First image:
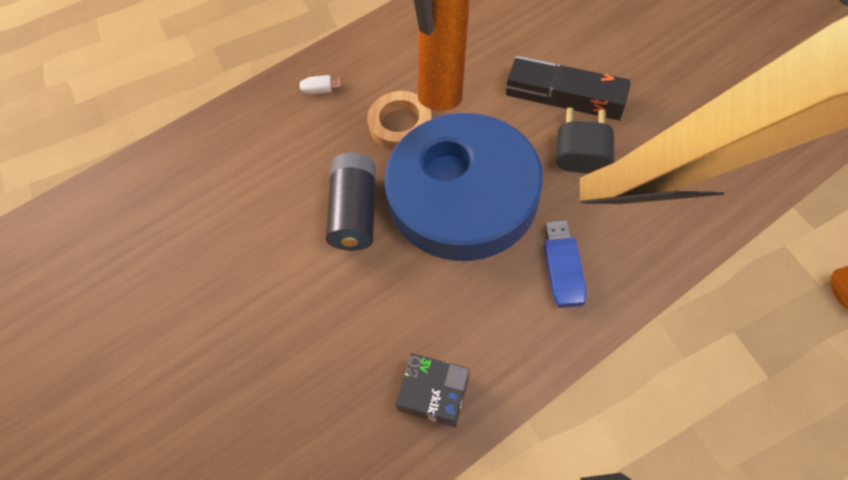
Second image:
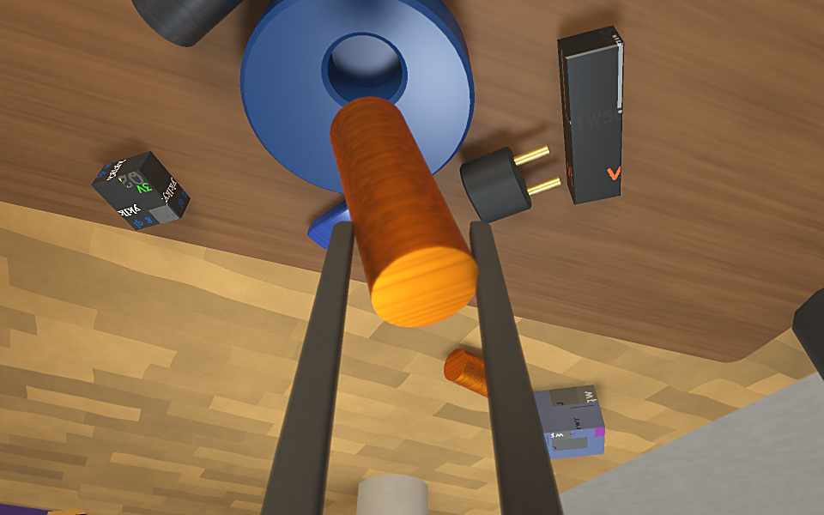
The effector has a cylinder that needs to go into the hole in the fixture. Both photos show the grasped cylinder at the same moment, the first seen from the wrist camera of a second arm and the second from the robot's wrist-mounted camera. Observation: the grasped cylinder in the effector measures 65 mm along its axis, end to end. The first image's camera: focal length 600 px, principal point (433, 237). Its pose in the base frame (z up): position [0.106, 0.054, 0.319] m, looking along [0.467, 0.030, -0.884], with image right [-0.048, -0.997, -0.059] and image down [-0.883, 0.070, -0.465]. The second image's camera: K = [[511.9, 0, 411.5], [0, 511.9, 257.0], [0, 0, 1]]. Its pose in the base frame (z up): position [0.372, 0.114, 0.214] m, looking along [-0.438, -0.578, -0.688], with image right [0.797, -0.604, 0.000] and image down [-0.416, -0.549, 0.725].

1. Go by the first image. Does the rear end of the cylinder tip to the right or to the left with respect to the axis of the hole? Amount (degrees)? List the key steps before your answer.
Tip at (439, 97)
30 mm back along its center line: (442, 43)
If it were straight, that would be at (436, 53)
The difference has a component of 6.2 px to the right
At about 2.15 px/mm, that's 6.2 / 2.15 = 2.9 mm
Its rear end leans asin(2.9 / 30) = 6° that way, so its tip points to the left
So: 6 degrees right
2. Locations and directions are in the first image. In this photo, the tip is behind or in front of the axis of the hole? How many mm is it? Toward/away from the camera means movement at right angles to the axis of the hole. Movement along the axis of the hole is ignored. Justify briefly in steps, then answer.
The first image: tip at (439, 97), hole at (446, 158)
The second image: tip at (368, 133), hole at (364, 75)
Let g be the gap along the axis, d the offset away from the first image's camera, and s the offset to the right in the first image
s ≈ -1.1 mm
In the first image it looks 30.9 mm out along the axis: 0.58 g + 0.82 d = 30.9
In the second image it looks 15.7 mm out along the axis: 0.46 g - 0.66 d + 0.59 s = 15.7
Solving: g = 44.5 mm, d = 6.2 mm
So: 6.2 mm behind
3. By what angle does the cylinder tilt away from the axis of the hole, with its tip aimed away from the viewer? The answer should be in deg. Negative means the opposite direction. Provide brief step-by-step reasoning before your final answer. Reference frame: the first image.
If it were straight, the cylinder would be seen about 41° from end-on
It's seen about 55° from end-on
Its rear end leans 55 - 41 = 14° away from the viewer, so its tip points toward the viewer
So: -14
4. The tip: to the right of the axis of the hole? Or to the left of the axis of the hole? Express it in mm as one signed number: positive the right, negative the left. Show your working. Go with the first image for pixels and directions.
Tip at (439, 97), hole at (446, 158)
Gap along the axis ≈ 44.6 mm
Pushed straight in, it lands at (443, 149)
Its miss has a component of 2.0 px to the left
Scale that way ≈ 1.76 px/mm
Offset = 2.0 / 1.76 = 1.1 mm
So: -1.1
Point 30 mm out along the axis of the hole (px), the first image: (444, 124)
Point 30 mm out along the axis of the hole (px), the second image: (358, 120)
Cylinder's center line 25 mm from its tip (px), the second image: (385, 180)
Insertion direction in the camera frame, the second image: [0.00, -0.73, 0.69]
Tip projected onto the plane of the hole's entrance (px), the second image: (375, 63)
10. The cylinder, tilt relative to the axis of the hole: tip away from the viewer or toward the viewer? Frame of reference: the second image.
Away
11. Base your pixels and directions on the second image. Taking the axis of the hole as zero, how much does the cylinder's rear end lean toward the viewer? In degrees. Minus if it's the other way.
6
